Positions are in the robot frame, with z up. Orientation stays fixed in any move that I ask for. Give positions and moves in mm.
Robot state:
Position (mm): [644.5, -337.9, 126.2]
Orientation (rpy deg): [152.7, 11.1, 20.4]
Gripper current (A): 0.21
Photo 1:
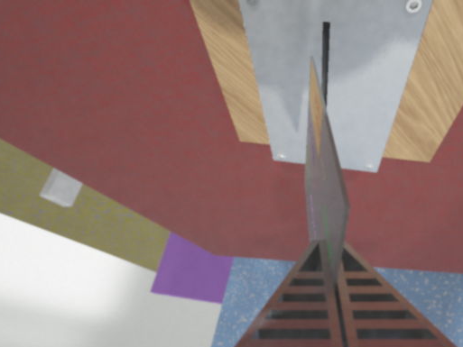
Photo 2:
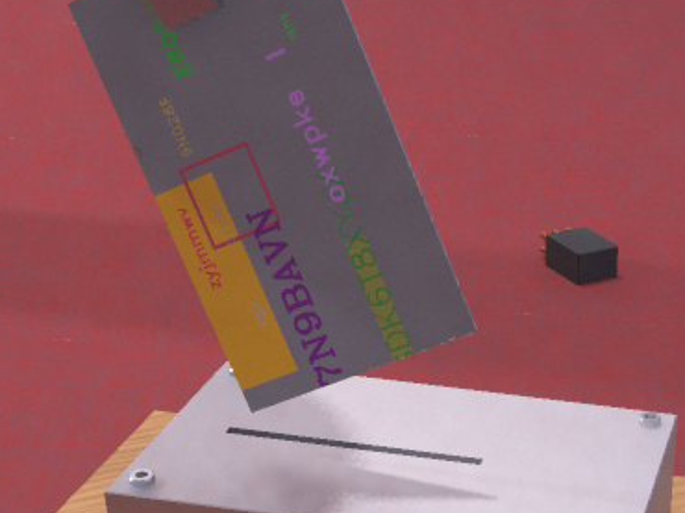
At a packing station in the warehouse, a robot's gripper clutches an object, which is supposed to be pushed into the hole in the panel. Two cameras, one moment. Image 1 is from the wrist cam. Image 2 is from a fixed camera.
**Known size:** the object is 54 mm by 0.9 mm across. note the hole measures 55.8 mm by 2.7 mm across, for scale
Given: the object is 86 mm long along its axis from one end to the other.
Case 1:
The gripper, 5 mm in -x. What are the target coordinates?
[639.5, -337.9, 126.2]

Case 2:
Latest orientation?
[152.7, 11.1, 20.4]
